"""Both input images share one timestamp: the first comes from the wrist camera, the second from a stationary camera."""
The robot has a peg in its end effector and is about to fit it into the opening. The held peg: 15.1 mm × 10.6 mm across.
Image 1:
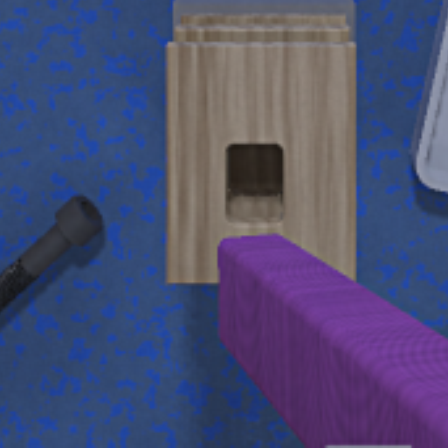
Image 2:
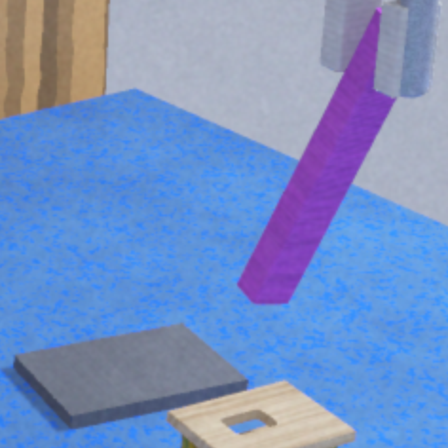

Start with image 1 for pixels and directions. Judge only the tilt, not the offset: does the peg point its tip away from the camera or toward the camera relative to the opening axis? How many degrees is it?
14.1 degrees away
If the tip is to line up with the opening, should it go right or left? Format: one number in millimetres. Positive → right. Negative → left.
-1
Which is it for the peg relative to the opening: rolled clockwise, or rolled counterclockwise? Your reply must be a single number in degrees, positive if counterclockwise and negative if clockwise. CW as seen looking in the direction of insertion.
0.0
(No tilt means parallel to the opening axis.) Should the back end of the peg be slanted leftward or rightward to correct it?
It should be slanted leftward.
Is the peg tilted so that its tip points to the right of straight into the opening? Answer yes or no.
no
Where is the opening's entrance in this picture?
[254, 184]
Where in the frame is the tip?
[252, 288]
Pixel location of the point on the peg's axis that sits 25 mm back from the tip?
[298, 329]
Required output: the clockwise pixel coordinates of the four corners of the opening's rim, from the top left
[225, 144], [283, 144], [283, 225], [225, 225]
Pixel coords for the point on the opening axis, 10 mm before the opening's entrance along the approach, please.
[253, 203]
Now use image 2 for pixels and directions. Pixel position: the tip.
[262, 293]
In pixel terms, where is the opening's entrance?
[248, 421]
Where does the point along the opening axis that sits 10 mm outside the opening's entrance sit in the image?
[251, 393]
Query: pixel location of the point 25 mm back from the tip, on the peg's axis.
[296, 228]
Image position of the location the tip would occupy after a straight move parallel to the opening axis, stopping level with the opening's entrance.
[251, 422]
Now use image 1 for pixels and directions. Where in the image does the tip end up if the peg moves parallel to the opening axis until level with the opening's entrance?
[258, 181]
